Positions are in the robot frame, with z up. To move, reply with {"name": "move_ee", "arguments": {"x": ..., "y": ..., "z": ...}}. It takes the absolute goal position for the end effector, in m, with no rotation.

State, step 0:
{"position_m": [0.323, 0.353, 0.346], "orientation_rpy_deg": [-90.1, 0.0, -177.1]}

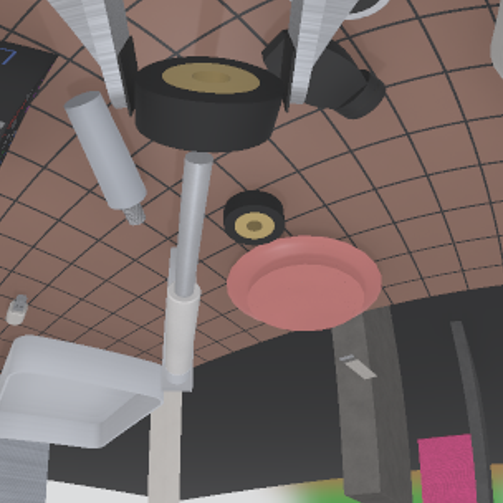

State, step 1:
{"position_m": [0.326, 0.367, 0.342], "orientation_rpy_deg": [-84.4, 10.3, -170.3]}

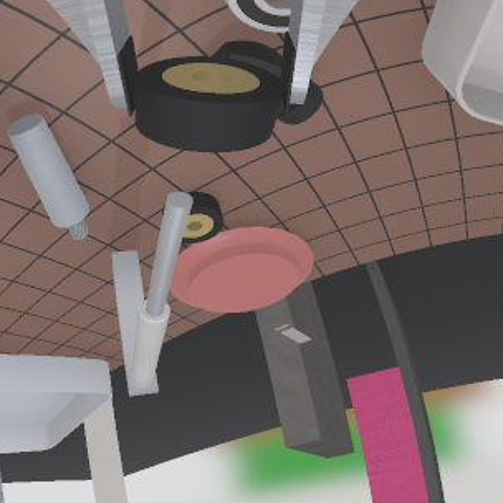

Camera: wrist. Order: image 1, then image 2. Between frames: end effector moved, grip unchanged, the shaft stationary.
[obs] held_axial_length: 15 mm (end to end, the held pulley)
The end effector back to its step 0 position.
{"name": "move_ee", "arguments": {"x": 0.323, "y": 0.353, "z": 0.346}}
